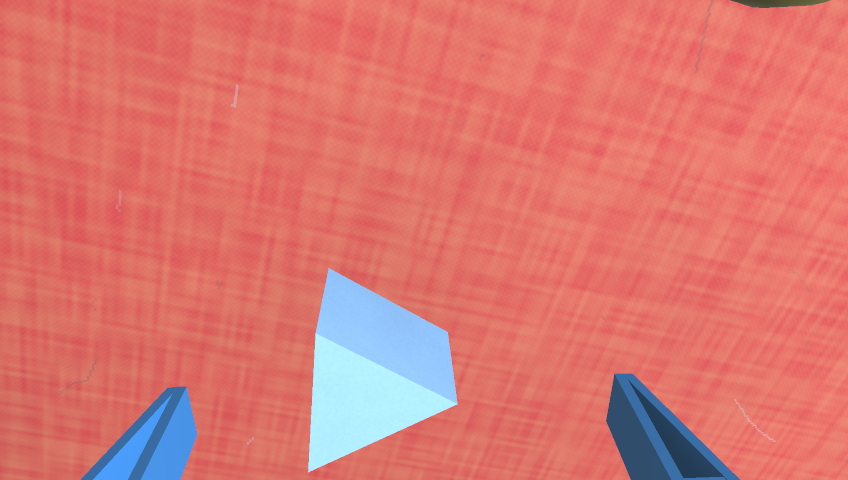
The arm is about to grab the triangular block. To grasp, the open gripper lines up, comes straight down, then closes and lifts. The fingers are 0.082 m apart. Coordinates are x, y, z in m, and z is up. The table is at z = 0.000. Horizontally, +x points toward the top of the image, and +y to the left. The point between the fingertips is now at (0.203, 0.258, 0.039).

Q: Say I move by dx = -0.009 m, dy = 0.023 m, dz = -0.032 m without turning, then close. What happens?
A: It's held firmly, and lifts cleanly.

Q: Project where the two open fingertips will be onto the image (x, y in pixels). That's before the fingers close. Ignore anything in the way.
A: (144, 348) and (474, 339)
